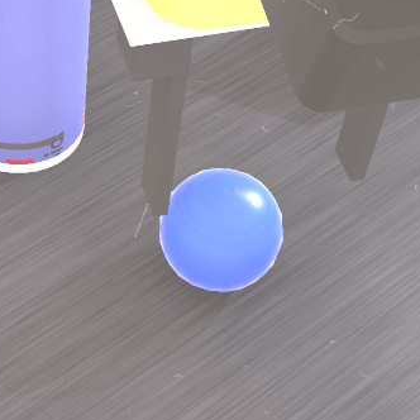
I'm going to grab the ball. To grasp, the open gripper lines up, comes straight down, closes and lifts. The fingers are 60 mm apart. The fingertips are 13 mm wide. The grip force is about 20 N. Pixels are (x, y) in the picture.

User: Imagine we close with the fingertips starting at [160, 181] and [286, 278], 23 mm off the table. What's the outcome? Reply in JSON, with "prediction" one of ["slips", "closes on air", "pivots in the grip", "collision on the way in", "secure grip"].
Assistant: {"prediction": "secure grip"}
